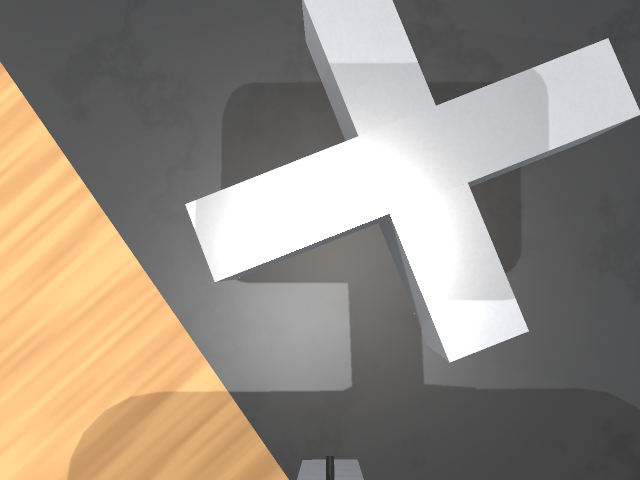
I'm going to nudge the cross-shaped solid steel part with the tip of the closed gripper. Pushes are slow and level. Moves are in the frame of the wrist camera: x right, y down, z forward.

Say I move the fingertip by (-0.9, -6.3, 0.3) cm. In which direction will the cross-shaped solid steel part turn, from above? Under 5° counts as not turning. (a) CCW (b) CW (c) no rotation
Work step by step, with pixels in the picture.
The push goes from (330, 477) to (290, 183).
In the picture, it goes mostly up.
The center of mass is at (404, 169). Projected to the push's height, it's at (409, 163).
The push's line passes left of the center of mass.
Pushing up, left of the center of mass, turns it clockwise.
Answer: b
